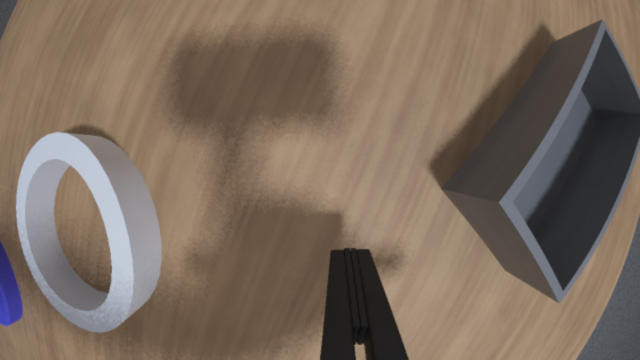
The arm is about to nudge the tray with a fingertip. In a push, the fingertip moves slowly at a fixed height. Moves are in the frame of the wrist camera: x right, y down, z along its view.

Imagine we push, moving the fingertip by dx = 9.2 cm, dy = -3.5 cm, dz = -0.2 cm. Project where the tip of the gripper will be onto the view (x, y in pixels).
(559, 155)

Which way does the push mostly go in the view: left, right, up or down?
right

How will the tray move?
It slides along with almost no turn.
